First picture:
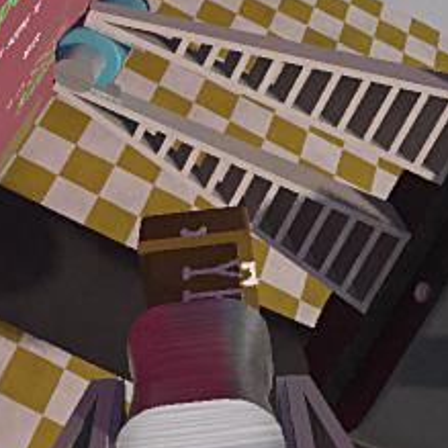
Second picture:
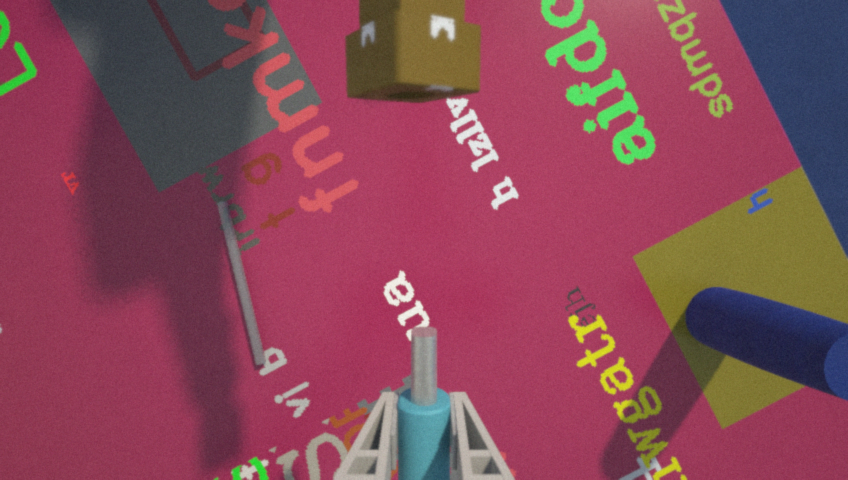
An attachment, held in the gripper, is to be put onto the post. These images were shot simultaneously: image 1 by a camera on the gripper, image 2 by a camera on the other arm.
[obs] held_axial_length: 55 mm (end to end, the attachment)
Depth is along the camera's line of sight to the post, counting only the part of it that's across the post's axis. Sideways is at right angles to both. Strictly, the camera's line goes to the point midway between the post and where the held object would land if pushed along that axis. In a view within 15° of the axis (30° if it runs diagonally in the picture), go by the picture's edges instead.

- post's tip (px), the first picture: (73, 76)
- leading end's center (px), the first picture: (198, 251)
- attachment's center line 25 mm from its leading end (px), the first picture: (199, 330)
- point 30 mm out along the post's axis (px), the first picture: (44, 115)
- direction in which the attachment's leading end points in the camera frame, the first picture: [-0.01, -0.25, 0.97]
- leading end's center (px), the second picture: (410, 95)
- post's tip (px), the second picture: (423, 331)
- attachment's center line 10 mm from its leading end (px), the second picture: (410, 30)
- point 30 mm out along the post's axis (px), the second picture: (423, 210)
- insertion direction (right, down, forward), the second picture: [0.00, 1.00, 0.10]
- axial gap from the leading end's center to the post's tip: 0.0499 m
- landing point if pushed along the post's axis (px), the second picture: (411, 390)
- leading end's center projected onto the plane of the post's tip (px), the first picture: (212, 155)
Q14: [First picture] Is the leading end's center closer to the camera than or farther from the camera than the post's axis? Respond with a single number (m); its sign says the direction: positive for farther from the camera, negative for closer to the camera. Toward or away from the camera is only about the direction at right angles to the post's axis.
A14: 0.0050
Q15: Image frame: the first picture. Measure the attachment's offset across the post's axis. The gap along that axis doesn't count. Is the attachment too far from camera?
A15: Yes
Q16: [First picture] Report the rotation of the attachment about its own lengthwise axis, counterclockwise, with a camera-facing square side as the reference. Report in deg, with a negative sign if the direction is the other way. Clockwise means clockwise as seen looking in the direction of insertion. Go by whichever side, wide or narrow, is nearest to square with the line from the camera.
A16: 6
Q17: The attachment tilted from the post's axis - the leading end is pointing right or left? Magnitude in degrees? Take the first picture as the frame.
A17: 4 degrees left
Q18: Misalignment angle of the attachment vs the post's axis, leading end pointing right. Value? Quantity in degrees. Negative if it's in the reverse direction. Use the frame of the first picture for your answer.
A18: -4
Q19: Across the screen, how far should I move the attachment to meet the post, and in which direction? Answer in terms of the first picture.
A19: 34.6 mm to the left
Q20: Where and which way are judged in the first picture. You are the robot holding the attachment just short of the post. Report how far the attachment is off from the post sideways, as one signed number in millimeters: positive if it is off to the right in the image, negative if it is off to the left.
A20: +34.6 mm
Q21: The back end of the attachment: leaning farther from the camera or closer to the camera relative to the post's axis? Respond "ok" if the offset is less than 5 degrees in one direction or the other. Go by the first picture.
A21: ok
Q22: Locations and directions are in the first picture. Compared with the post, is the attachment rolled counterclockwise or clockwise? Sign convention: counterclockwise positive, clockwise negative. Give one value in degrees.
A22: 33
